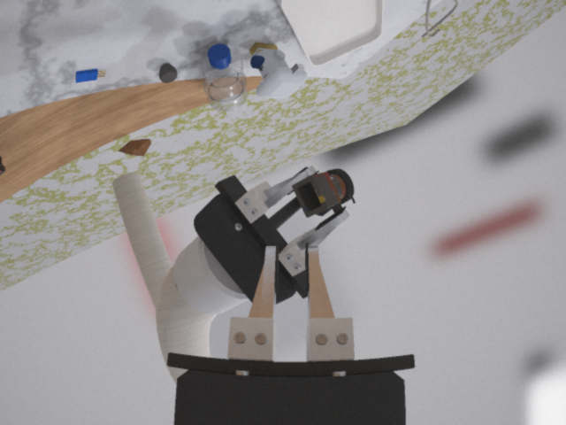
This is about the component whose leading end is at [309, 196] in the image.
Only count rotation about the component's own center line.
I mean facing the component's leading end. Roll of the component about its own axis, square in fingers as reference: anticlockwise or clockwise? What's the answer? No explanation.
clockwise
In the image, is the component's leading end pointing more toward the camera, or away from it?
toward
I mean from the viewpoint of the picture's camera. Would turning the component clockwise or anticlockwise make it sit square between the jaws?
anticlockwise
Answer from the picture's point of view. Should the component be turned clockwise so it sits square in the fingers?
no
